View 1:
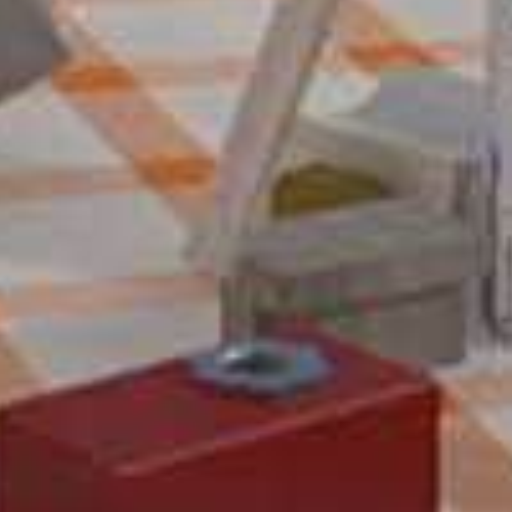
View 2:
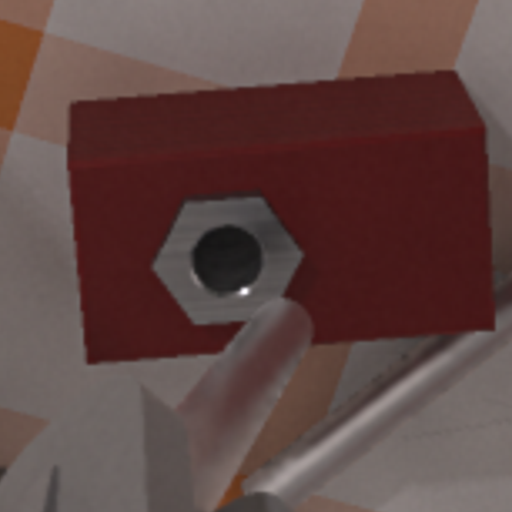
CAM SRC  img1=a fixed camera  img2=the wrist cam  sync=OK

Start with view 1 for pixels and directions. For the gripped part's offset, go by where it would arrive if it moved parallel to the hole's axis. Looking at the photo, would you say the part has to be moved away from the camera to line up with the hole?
Yes
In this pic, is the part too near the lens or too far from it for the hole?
Too near
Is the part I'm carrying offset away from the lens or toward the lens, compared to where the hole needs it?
It's offset toward the lens.
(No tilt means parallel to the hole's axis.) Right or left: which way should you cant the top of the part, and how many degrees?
Left, 19 degrees
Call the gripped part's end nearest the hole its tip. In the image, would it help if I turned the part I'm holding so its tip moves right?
Yes
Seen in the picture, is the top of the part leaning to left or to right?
right
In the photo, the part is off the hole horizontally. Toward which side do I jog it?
The right side
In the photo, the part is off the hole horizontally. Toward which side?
The left side
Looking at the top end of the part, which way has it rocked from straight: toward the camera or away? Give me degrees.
Toward the camera, 8°
